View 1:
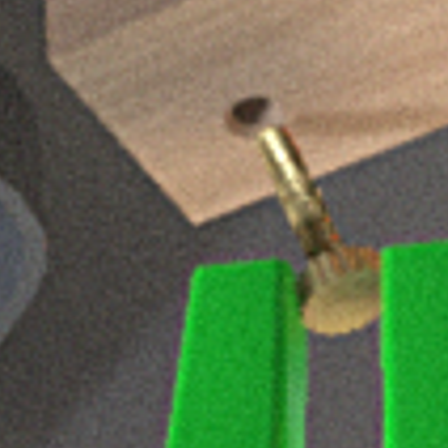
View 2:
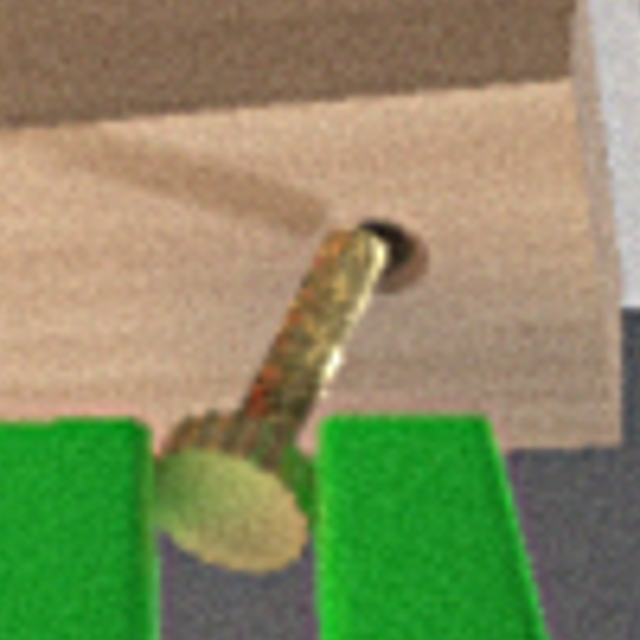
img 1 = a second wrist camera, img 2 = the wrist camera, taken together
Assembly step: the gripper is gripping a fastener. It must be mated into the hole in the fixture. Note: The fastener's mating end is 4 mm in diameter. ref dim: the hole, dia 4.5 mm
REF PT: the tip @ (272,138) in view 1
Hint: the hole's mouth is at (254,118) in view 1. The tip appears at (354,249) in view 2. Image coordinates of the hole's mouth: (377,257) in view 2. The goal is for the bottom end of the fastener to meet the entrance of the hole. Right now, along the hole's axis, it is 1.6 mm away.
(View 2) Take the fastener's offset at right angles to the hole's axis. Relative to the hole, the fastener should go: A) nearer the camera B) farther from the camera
B
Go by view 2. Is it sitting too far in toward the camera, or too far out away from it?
Too far in toward the camera
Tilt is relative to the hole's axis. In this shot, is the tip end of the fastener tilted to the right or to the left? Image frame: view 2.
It's tilted to the right.
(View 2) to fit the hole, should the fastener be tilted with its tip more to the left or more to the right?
left
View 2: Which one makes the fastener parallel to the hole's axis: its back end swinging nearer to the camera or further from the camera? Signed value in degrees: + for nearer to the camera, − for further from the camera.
1
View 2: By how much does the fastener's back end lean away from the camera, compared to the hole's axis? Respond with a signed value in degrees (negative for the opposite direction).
1
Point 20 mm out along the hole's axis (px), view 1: (278,273)
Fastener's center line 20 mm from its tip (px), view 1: (338,280)
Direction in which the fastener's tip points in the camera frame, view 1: [-0.35, -0.77, 0.53]
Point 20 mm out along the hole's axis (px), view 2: (343,491)
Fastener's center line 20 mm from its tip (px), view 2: (242,475)
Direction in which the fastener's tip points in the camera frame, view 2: [0.34, -0.65, 0.68]
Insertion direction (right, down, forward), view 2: [0.14, -0.68, 0.72]
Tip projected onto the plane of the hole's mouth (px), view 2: (356,232)
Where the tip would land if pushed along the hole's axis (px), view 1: (270,126)
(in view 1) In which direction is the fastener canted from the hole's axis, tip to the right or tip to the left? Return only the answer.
Left
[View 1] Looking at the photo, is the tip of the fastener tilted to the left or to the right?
To the left.
